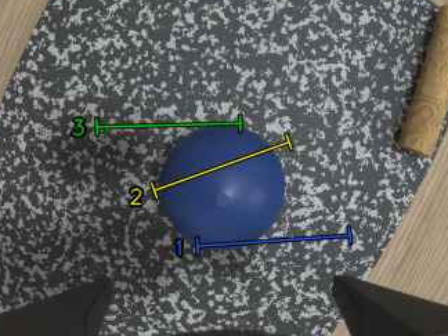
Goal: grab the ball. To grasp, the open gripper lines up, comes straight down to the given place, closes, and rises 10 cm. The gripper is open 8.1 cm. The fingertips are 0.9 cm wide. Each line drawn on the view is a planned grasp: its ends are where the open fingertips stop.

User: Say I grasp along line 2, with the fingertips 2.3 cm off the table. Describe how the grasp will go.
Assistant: It's held firmly, and lifts cleanly.
